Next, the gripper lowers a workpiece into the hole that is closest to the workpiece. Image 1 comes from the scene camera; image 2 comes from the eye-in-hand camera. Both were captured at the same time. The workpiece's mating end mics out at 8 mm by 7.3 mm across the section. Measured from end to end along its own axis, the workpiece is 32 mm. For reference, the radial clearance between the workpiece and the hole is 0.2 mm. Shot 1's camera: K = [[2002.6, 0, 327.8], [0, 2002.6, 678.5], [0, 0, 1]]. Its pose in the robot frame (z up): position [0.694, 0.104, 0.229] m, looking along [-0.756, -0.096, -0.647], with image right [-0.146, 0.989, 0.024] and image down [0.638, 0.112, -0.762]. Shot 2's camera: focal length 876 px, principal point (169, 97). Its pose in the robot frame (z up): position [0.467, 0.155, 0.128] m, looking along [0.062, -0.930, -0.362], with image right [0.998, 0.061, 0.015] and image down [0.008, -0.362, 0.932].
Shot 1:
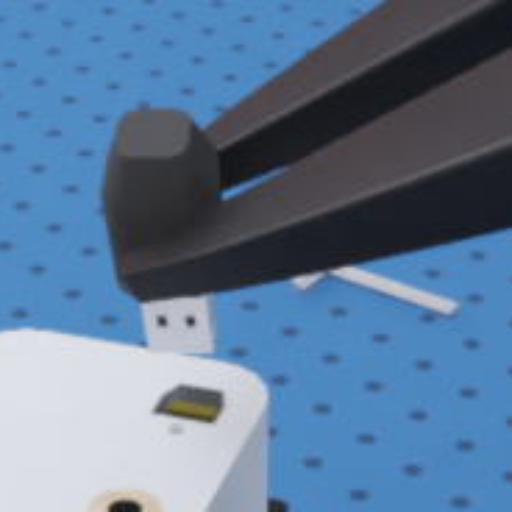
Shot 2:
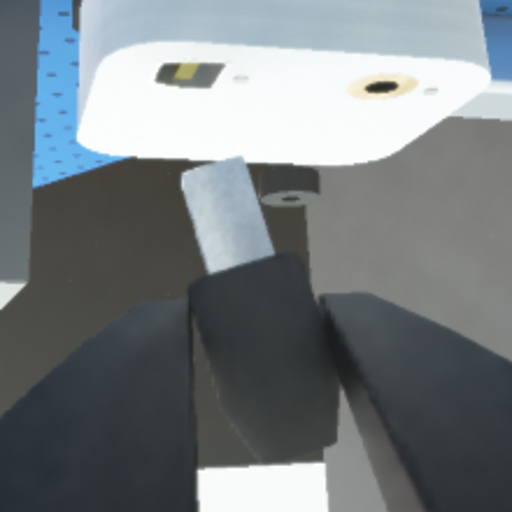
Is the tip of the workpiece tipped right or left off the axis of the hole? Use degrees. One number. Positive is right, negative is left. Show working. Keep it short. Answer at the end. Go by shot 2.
Tip at (210, 170)
30 mm back along its center line: (291, 434)
If it were straight, that would be at (219, 446)
The difference has a component of 72.9 px right
At about 9.49 px/mm, that's 72.9 / 9.49 = 7.7 mm
Its tail end leans asin(7.7 / 30) = 15° that way, so its tip points left
Answer: -15
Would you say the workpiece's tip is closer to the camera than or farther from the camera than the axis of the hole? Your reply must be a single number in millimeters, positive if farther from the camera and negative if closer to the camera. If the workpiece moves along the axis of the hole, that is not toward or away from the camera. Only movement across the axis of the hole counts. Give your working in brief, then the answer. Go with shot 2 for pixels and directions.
Shot 2: tip at (210, 170), hole at (187, 74)
Shot 1: tip at (184, 333), hole at (192, 403)
Let g be the gap along the axis, d the offset away from shot 2's camera, and s the offset to the right in shot 2
s ≈ 2.4 mm
In shot 2 it looks 11.2 mm out along the axis: 0.92 g + 0.38 d = 11.2
In shot 1 it looks -0.8 mm across the axis (right is positive): -0.99 d - 0.11 s = -0.8
Solving: g = 12.0 mm, d = 0.5 mm
Answer: 0.5
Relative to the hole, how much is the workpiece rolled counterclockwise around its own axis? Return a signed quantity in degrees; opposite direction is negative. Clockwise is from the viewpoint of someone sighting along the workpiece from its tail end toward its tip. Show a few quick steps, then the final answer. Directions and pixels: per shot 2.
Across its tip, its midline runs from (180, 178) to (240, 161)
Matched to the hole, that would run from (181, 176) to (239, 163)
So it's rolled about 13° counterclockwise
Answer: 13
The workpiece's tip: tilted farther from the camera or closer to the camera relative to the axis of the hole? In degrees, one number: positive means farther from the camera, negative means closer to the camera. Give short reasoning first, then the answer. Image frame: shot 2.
If it were straight, the workpiece would be seen about 74° from end-on
It's seen about 78° from end-on
Its tail end leans 78 - 74 = 4° farther from the camera, so its tip points closer to the camera
Answer: -4
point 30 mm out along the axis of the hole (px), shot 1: (187, 192)
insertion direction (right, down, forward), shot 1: [-0.02, 0.76, 0.65]
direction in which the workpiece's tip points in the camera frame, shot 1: [0.05, 0.57, 0.82]
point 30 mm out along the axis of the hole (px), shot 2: (193, 329)
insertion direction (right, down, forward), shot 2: [-0.01, -0.93, 0.36]
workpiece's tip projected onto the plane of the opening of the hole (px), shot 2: (207, 75)
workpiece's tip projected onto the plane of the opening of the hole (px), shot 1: (186, 413)
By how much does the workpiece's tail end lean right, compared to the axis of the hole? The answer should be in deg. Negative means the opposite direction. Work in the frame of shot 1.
-5
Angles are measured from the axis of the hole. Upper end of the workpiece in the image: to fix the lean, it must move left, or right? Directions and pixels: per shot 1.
right
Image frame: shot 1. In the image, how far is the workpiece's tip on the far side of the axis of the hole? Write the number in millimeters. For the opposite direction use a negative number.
-2.4
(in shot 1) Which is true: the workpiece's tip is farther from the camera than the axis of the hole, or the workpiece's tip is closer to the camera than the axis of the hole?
closer
